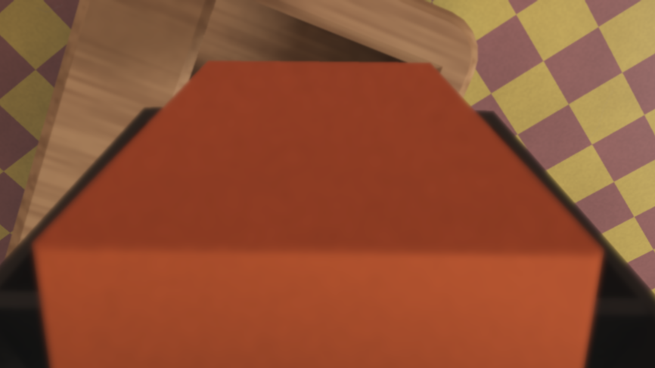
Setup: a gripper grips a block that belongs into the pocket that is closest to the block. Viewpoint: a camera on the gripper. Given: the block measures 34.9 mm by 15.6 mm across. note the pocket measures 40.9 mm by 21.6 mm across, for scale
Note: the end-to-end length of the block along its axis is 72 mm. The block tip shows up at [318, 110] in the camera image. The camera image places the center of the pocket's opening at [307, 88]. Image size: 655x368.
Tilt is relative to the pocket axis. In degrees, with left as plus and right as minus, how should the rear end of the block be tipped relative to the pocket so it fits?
-7°
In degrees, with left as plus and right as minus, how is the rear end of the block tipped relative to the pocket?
+7°
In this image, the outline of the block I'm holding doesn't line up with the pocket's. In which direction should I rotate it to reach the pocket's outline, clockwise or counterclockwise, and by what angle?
Clockwise, 21°.
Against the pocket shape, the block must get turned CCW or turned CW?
CW
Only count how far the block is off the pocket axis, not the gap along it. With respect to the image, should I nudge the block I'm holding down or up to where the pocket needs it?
up
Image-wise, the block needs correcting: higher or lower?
Higher
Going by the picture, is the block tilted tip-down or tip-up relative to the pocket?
tip-up
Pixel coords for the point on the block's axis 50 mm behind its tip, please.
[317, 229]
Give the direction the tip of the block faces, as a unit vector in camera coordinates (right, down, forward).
[0.01, -0.35, 0.94]
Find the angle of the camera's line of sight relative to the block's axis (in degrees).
13°
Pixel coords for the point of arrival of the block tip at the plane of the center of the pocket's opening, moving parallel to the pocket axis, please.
[307, 94]
